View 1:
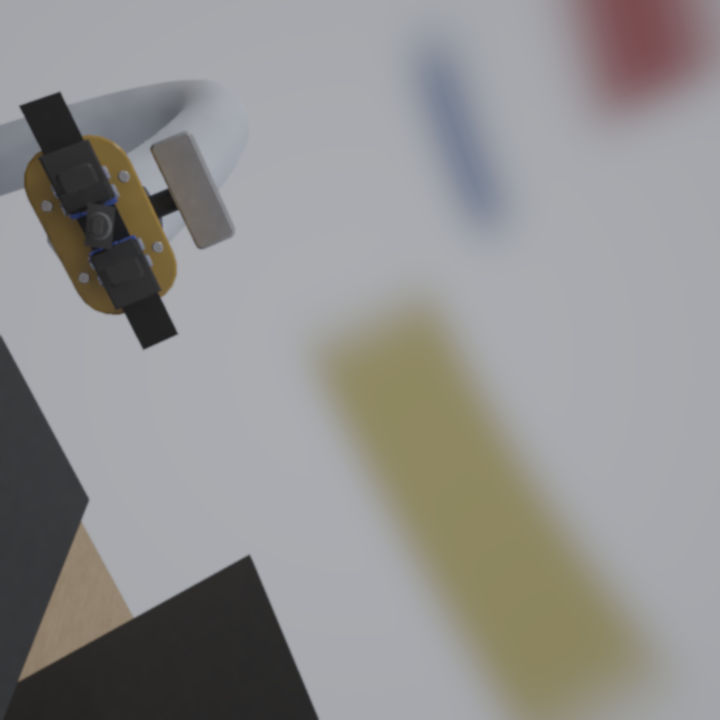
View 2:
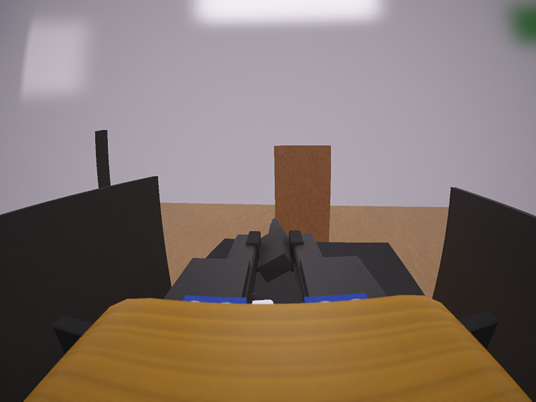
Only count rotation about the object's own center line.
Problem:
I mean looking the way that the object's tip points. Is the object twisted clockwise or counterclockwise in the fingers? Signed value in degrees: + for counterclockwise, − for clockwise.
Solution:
31

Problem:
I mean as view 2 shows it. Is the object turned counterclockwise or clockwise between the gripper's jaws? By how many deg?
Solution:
31 deg counterclockwise

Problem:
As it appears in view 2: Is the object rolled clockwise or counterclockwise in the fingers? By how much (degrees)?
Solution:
31 deg counterclockwise

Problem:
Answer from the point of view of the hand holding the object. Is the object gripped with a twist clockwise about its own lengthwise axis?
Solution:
no
